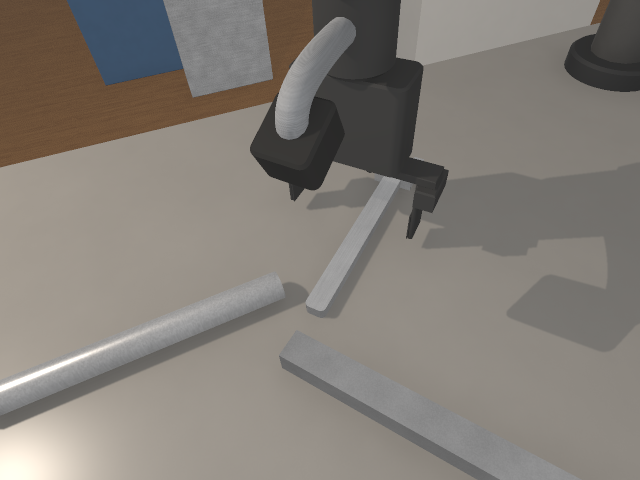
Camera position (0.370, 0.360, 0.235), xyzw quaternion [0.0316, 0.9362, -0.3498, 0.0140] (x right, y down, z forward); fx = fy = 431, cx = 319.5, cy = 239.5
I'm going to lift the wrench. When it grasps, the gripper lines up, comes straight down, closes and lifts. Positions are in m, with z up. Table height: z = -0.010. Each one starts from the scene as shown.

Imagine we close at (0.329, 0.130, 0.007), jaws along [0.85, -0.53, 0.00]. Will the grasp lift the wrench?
No

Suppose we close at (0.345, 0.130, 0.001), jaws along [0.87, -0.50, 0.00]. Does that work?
No

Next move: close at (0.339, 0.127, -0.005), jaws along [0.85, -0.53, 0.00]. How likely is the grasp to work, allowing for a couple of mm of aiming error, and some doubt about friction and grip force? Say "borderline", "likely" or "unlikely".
likely
